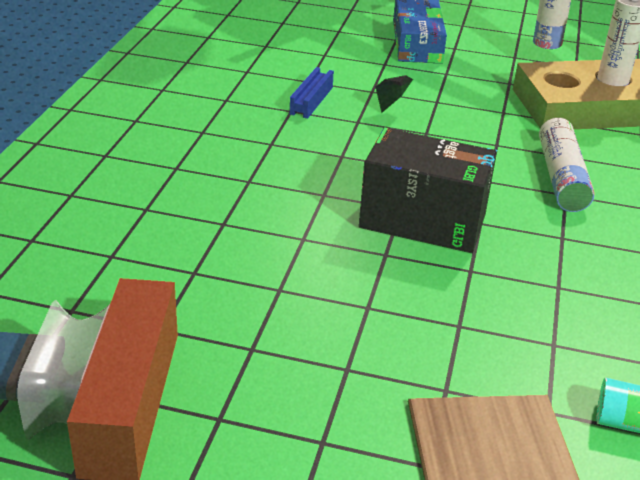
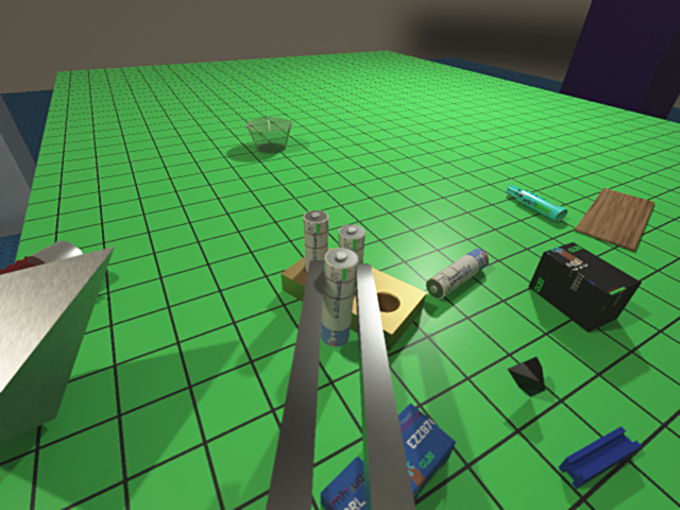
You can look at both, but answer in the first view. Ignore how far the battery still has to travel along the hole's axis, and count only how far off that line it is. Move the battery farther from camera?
No
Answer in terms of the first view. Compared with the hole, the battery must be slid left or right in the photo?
Right
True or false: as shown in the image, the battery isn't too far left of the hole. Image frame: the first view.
False
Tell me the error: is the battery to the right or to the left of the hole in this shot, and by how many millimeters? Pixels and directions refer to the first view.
To the left, 10.0 millimeters
